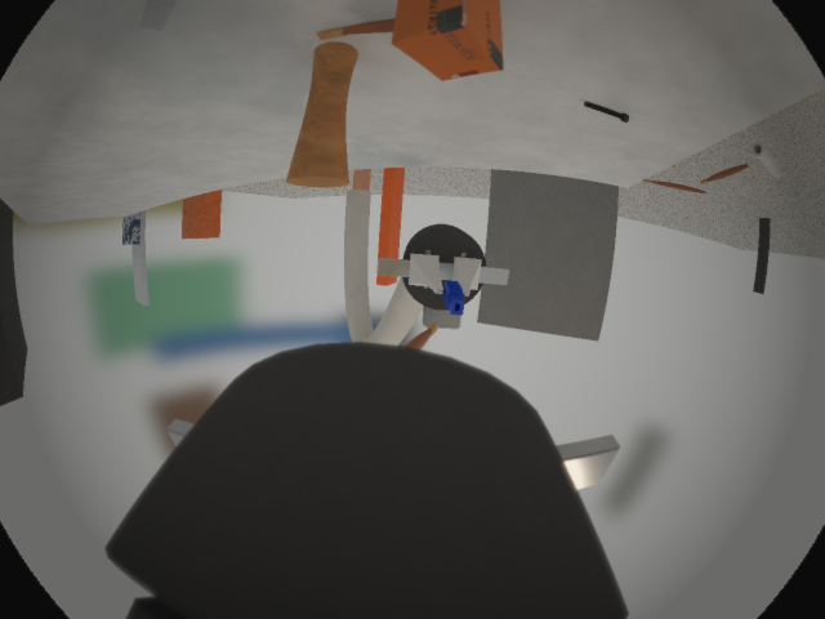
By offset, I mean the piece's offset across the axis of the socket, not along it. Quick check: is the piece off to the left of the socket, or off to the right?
It's off to the left.

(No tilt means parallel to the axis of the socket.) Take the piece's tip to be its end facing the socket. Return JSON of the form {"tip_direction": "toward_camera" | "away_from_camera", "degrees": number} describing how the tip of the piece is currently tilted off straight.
{"tip_direction": "away_from_camera", "degrees": 13.5}

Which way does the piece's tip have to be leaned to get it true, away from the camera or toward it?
Toward

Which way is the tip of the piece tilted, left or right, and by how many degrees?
Right, 16.8 degrees
